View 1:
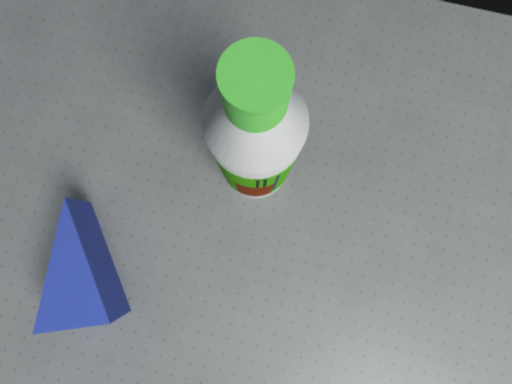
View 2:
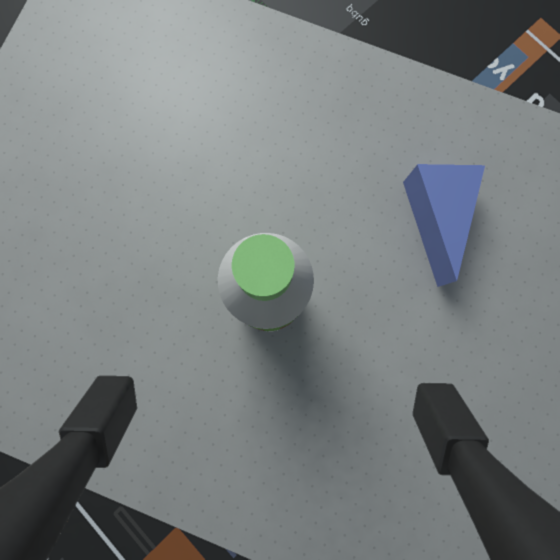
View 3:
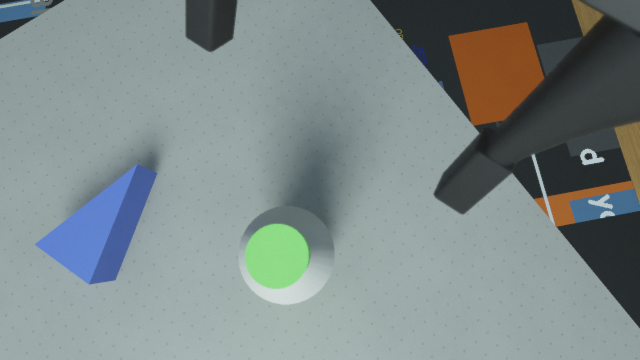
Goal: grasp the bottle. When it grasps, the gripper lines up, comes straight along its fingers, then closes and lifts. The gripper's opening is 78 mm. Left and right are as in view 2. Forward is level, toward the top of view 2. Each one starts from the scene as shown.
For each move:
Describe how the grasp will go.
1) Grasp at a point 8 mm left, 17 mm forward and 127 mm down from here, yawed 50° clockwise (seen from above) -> A finger hits the bottle on the way in.
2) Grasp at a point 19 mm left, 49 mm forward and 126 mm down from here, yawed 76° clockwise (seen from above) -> It's held firmly, and lifts cleanly.
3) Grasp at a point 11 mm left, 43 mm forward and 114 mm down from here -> It's held firmly, and lifts cleanly.
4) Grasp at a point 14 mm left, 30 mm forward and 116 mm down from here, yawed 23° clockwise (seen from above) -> It slips out of the fingers as they lift.
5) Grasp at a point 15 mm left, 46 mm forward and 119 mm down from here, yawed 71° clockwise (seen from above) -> It's held firmly, and lifts cleanly.
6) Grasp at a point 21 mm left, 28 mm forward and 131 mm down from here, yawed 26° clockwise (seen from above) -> A finger catches its edge, and pushes it aside.
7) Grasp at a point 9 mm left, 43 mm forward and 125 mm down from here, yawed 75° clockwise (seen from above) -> It's held firmly, and lifts cleanly.
